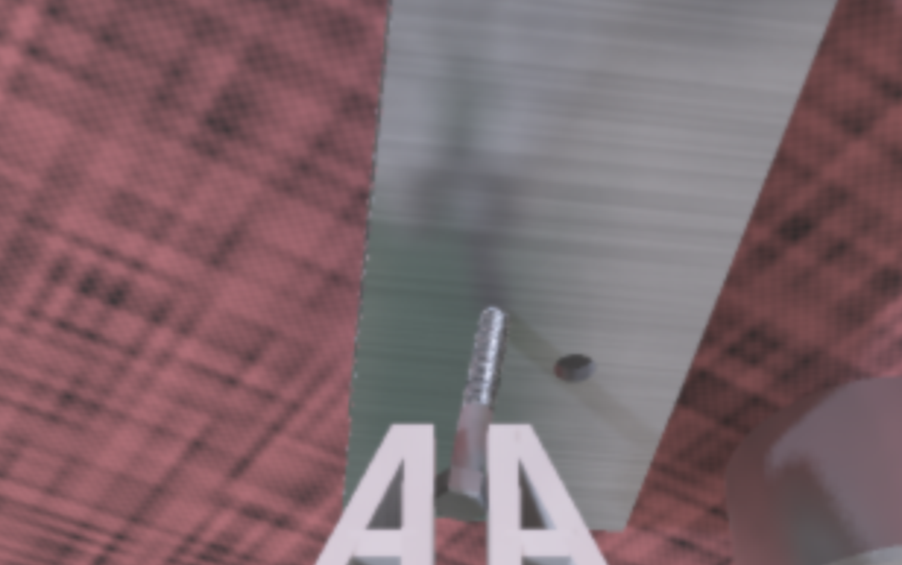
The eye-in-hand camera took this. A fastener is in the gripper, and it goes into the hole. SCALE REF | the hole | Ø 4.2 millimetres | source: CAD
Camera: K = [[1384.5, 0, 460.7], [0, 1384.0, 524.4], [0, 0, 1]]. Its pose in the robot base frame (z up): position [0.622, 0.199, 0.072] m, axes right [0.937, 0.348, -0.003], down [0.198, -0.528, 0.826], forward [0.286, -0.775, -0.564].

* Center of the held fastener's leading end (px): x=495, y=318
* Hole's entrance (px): x=574, y=368
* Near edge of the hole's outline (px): x=574, y=354
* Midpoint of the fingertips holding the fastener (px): x=461, y=456
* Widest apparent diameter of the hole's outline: 43 px
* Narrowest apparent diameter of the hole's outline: 28 px
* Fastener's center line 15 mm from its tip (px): x=470, y=445
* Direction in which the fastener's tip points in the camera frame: [0.16, -0.82, 0.55]
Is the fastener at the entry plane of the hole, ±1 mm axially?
Yes
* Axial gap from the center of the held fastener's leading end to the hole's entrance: 0.4 mm
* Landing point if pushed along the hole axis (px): x=495, y=315
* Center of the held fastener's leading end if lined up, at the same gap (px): x=574, y=371
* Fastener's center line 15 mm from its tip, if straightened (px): x=497, y=445
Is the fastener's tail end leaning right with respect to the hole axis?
No
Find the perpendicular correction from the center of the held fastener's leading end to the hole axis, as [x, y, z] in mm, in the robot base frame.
[10.0, -4.3, 0.0]
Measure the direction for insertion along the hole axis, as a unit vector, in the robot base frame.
[0.00, 0.00, -1.00]
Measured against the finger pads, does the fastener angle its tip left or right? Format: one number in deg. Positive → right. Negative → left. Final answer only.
9
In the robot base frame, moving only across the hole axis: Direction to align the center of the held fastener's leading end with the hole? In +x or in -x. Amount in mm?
10.0 mm +x
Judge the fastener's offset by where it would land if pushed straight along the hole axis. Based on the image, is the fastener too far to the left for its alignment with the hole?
Yes
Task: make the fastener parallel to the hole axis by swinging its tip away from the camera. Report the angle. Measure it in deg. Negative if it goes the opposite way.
0
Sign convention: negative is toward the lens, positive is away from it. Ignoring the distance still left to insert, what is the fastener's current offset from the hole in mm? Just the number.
-8.0
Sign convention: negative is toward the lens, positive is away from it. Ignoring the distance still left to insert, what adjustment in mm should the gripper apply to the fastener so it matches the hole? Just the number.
8.0
